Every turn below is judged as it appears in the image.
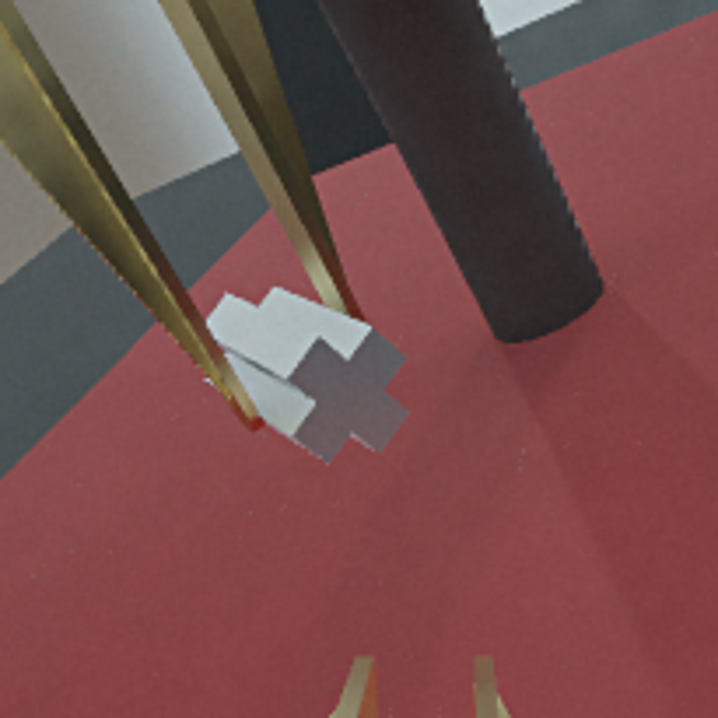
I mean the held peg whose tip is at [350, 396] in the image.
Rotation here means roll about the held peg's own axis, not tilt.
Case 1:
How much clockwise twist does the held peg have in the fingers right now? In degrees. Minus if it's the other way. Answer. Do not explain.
-20
